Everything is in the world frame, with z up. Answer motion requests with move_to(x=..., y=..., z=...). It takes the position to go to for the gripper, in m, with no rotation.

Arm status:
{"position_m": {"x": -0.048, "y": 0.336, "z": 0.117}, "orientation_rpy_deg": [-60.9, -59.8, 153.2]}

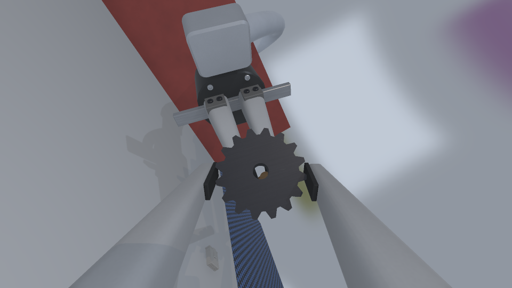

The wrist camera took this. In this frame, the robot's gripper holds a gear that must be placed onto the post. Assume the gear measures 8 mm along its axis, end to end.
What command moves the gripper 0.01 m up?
move_to(x=-0.048, y=0.336, z=0.127)
